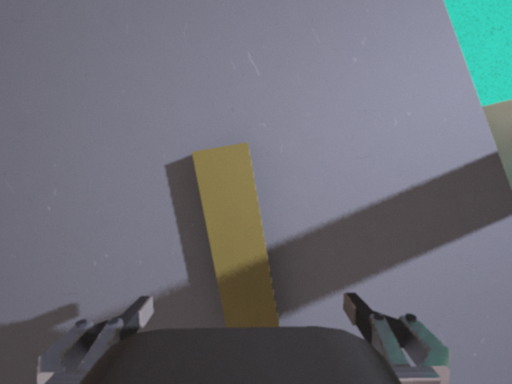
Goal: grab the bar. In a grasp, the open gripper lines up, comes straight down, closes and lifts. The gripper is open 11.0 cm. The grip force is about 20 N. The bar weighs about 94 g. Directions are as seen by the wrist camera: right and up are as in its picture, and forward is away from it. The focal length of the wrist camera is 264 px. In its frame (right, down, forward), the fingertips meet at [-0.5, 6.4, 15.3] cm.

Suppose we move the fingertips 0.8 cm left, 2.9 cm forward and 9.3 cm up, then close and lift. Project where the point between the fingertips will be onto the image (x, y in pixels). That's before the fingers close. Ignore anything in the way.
[237, 150]

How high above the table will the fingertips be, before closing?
1.4 cm

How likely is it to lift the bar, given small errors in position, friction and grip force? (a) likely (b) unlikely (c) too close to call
a

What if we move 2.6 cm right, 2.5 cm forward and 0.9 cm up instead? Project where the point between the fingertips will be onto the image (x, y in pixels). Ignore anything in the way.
[288, 273]
